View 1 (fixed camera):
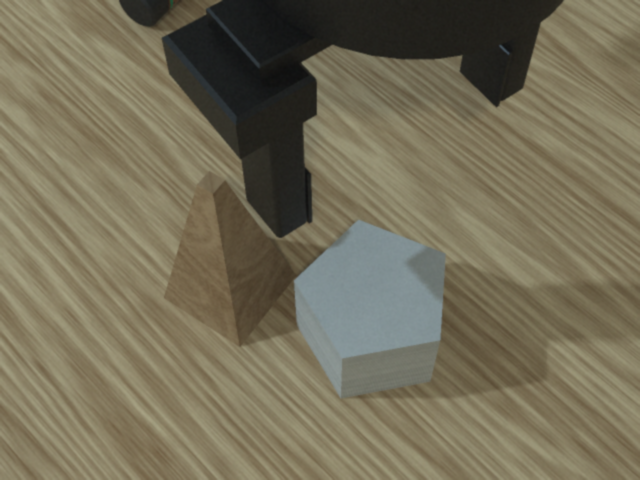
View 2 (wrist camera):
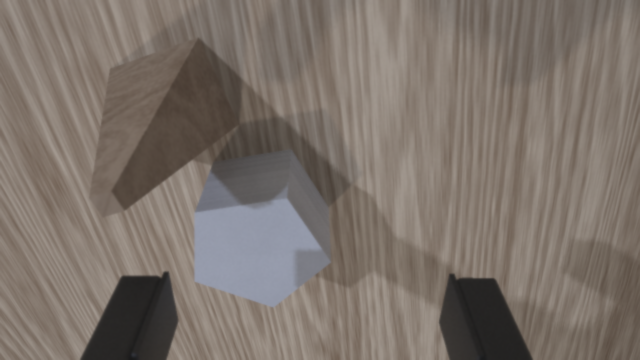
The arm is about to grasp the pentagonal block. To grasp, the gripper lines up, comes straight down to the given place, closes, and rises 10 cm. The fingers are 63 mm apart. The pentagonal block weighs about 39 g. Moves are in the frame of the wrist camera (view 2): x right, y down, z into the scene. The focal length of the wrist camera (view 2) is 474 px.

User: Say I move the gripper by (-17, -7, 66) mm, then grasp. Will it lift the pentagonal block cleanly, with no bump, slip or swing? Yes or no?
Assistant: Yes
